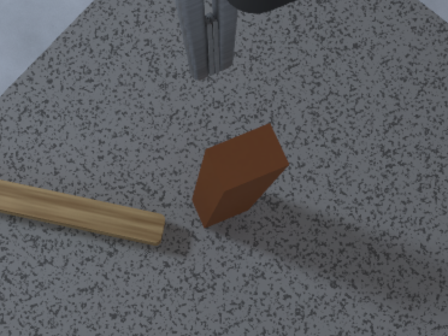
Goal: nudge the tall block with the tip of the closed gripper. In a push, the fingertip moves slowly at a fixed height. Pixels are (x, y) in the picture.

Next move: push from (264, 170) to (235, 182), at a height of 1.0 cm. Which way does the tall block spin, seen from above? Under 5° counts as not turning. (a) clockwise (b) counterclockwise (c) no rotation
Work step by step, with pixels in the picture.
In the picture, it goes mostly left.
The center of mass is at (231, 185). Projected to the push's height, it's at (221, 202).
The push's line passes above the center of mass.
Pushing left, above the center of mass, turns it counterclockwise.
Answer: b
